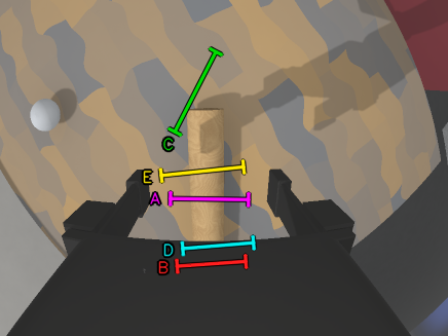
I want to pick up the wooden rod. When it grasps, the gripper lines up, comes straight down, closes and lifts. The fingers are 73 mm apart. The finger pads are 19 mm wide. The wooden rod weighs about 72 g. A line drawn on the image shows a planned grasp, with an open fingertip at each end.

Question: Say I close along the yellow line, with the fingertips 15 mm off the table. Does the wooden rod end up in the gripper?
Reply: Yes
